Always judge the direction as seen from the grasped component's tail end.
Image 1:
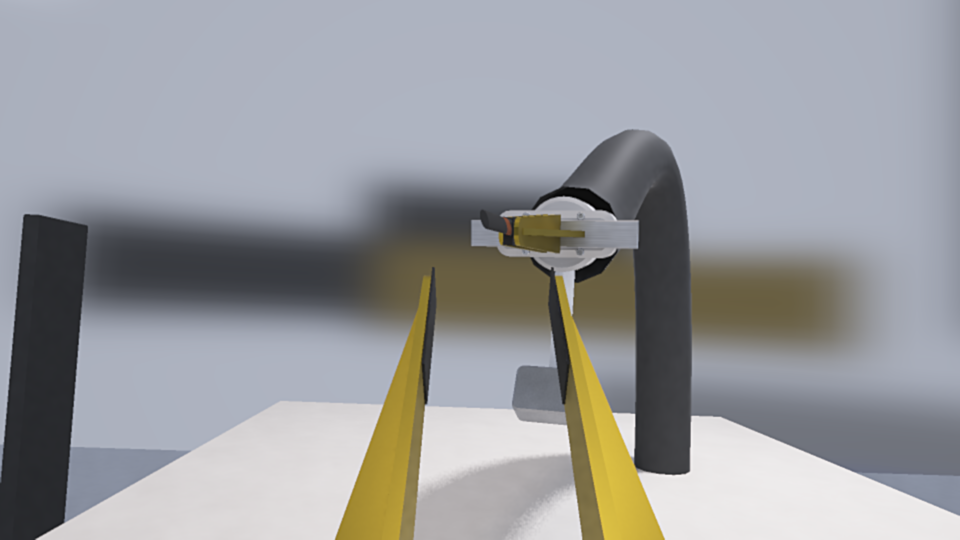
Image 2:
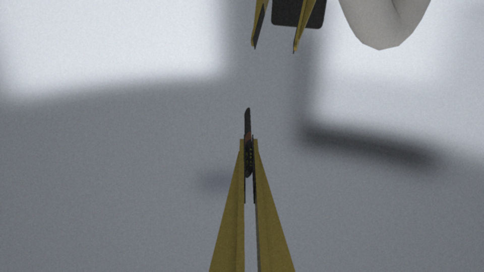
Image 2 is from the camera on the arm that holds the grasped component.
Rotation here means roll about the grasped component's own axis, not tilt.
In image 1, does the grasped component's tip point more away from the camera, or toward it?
toward
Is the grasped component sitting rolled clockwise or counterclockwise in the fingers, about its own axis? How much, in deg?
clockwise, 18 degrees
